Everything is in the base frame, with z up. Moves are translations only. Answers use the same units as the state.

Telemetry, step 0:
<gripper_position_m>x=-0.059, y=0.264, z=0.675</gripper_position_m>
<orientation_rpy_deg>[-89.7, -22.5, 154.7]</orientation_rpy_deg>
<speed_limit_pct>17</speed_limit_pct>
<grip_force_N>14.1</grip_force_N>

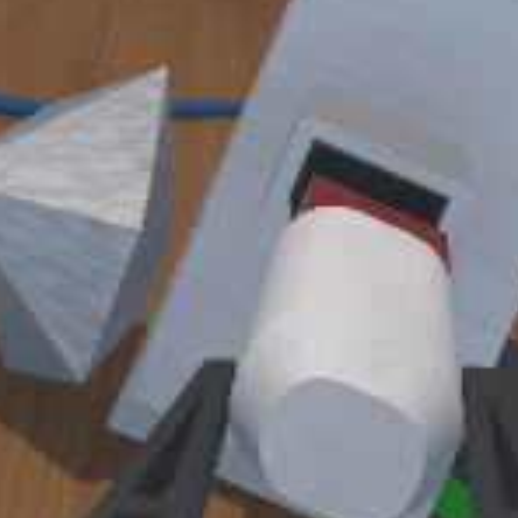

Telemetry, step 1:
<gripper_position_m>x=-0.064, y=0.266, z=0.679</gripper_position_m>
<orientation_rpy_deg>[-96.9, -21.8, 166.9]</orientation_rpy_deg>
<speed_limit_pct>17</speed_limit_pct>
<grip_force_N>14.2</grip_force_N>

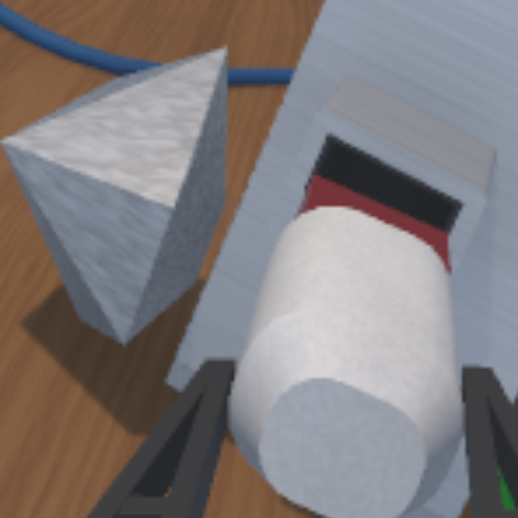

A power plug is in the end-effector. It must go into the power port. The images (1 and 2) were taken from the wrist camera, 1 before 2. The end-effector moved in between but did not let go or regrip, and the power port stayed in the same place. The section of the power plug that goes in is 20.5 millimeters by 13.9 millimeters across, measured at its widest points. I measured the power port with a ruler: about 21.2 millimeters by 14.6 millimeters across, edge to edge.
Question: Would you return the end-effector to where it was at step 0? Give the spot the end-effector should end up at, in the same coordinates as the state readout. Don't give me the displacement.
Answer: x=-0.059, y=0.264, z=0.675
